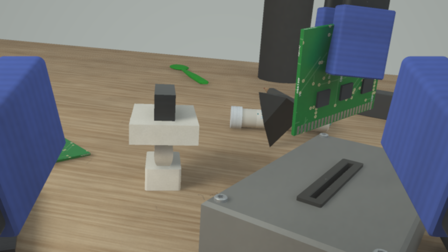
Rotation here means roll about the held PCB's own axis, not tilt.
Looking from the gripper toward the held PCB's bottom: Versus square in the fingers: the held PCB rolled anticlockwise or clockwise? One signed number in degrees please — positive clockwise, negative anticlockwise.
-27

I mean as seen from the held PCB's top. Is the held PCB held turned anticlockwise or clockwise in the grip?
Anticlockwise

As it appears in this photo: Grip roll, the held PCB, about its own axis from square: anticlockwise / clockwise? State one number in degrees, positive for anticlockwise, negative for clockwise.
+27
